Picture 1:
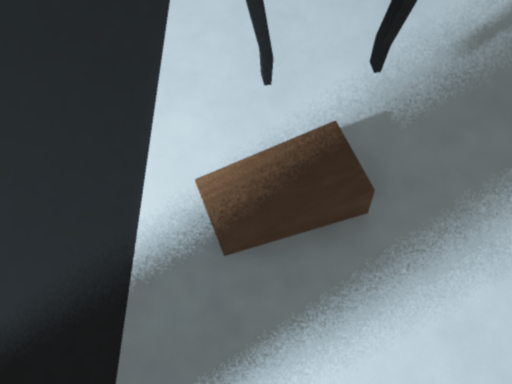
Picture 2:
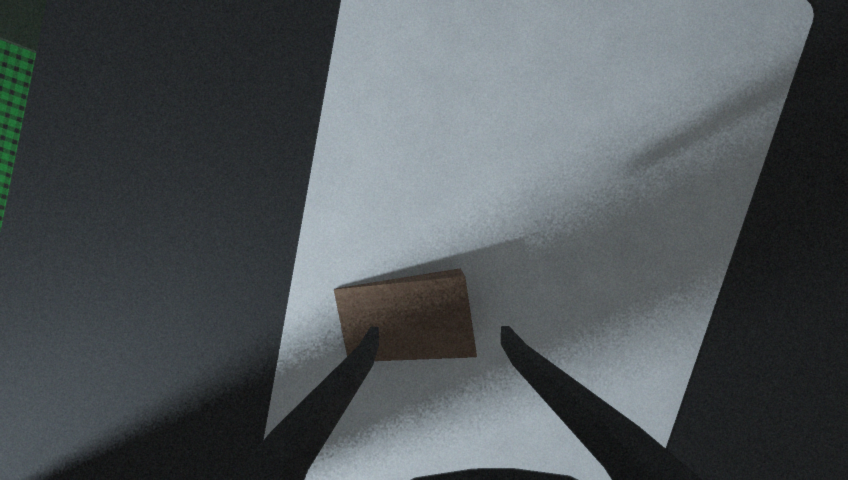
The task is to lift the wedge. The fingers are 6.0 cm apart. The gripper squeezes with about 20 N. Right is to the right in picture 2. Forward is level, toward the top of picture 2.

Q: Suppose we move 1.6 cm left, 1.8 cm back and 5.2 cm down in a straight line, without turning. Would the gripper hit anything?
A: No.
